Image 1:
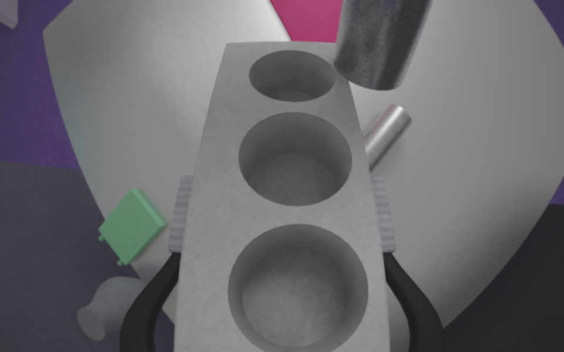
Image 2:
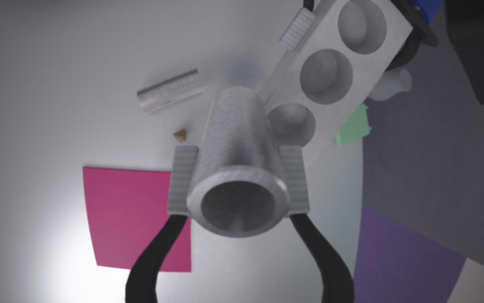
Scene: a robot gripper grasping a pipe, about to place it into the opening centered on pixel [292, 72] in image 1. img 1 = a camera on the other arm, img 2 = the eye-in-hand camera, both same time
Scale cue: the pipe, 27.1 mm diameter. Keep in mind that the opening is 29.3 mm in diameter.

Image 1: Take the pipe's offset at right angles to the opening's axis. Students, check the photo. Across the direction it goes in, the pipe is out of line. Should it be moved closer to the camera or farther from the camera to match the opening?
Closer

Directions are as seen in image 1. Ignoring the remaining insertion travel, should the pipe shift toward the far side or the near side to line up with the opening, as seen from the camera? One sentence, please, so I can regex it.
It should shift toward the near side.
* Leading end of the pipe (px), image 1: (369, 66)
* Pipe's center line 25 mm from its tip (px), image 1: (385, 5)
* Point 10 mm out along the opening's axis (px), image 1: (293, 48)
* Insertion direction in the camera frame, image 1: [0.00, 0.50, 0.87]
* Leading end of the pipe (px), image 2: (237, 112)
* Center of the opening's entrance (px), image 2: (289, 128)
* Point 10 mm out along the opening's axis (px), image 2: (293, 137)
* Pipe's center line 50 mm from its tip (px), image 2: (238, 174)
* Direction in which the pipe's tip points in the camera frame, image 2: [-0.02, -0.54, 0.84]
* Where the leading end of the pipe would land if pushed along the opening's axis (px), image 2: (237, 112)
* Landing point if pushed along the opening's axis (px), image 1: (369, 66)

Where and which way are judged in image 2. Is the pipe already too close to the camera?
Yes

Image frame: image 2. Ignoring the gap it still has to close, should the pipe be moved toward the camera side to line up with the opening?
No

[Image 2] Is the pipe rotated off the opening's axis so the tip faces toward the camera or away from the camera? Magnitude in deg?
0°
